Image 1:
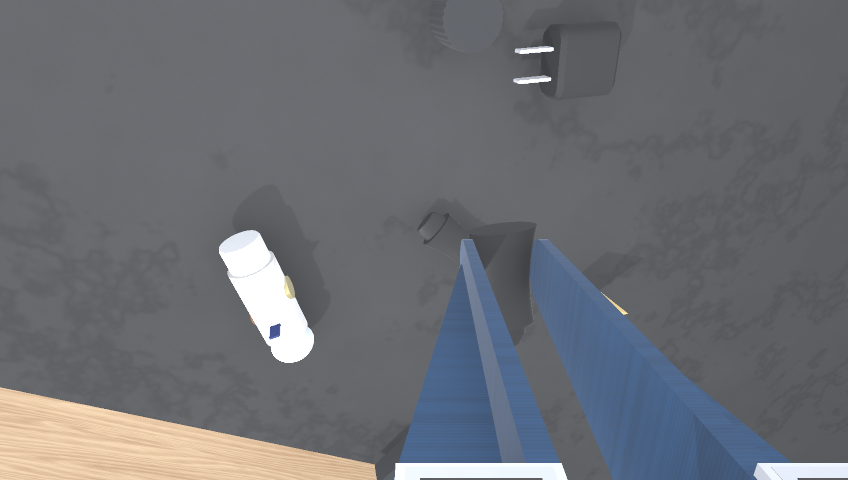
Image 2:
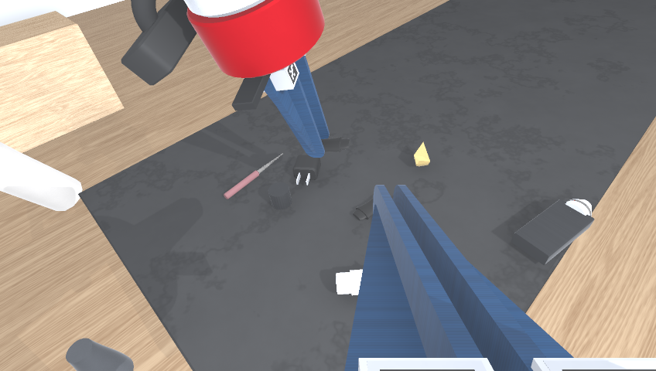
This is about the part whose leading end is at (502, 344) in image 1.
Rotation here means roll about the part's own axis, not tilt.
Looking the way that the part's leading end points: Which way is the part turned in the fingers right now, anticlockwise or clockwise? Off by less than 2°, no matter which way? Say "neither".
anticlockwise
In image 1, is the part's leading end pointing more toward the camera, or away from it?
away
